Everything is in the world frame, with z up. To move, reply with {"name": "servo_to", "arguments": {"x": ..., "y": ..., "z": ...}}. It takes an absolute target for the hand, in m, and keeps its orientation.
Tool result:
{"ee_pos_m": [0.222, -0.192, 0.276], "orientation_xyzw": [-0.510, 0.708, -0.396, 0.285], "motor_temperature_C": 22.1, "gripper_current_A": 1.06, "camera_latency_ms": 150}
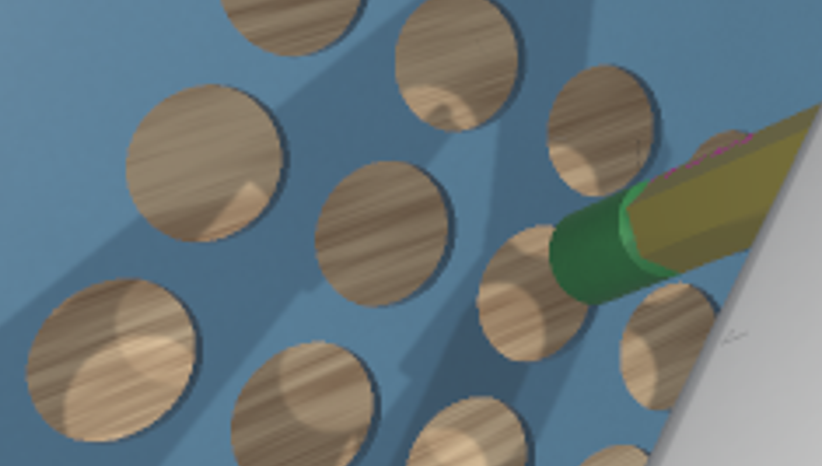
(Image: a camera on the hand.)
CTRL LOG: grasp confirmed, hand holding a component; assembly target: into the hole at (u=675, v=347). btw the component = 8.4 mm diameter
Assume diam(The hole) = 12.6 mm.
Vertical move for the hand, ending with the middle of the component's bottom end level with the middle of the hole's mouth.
{"name": "servo_to", "arguments": {"x": 0.222, "y": -0.192, "z": 0.266}}
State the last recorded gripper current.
1.06 A
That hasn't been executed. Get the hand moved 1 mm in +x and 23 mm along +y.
{"name": "servo_to", "arguments": {"x": 0.223, "y": -0.169, "z": 0.276}}
